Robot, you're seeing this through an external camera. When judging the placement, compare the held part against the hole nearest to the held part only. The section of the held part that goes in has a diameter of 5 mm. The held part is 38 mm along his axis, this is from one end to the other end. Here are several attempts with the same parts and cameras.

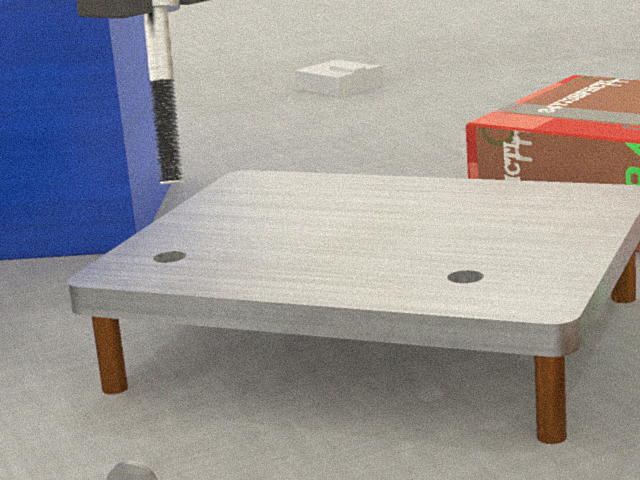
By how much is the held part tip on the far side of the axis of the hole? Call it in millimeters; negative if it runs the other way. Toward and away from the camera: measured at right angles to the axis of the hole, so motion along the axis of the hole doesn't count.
1

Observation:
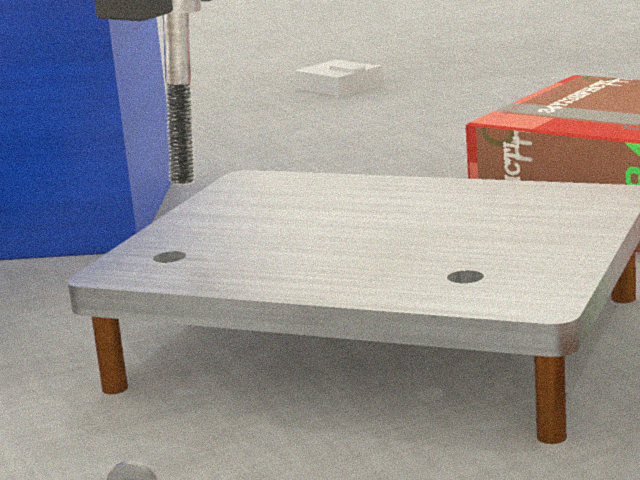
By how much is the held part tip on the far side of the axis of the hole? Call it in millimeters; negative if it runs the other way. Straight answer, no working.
5

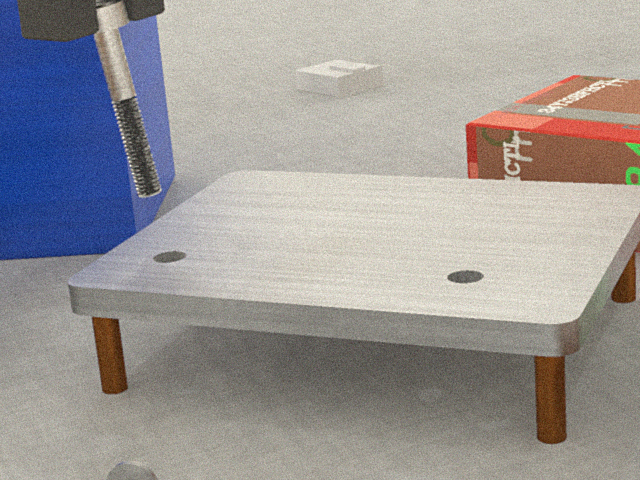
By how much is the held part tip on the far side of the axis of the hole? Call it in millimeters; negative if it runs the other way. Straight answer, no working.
6
